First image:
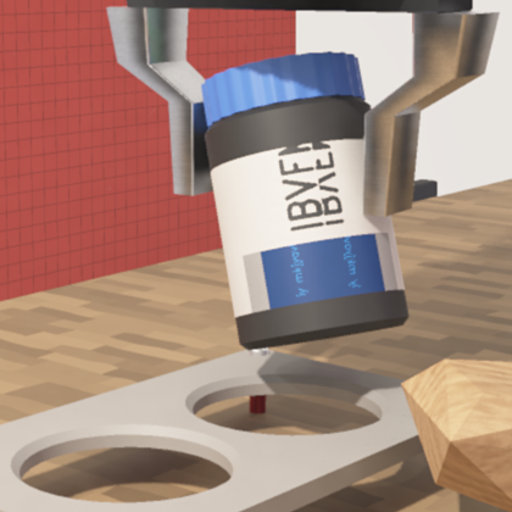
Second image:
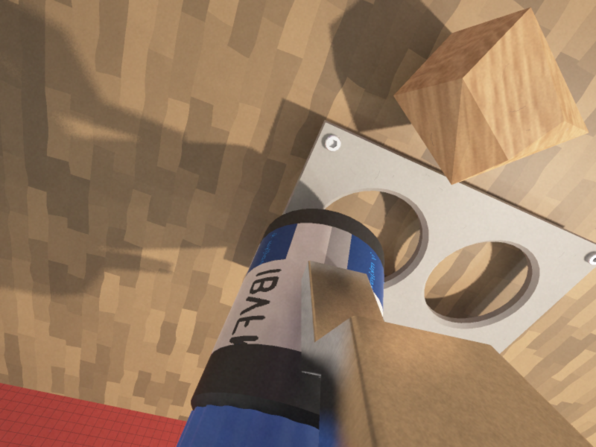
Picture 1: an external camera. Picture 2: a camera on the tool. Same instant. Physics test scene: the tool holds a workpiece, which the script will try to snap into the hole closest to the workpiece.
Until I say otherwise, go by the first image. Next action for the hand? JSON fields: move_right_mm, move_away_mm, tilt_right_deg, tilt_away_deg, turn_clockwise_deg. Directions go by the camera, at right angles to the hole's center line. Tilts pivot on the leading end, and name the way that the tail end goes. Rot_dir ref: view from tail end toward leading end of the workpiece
{"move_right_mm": -10.1, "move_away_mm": -18.4, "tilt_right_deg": 11, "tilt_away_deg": -16, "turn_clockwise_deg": 0}
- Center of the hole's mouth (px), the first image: (287, 402)
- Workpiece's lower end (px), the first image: (325, 337)
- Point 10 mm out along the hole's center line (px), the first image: (287, 366)
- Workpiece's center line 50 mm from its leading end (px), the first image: (294, 161)
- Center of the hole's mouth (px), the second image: (366, 245)
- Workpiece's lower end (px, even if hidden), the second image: (322, 252)
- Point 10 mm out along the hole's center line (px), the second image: (370, 258)
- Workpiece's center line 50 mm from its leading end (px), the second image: (291, 385)
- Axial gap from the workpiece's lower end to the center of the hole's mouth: 13 mm
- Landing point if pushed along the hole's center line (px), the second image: (320, 234)
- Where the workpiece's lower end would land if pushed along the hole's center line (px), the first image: (324, 384)
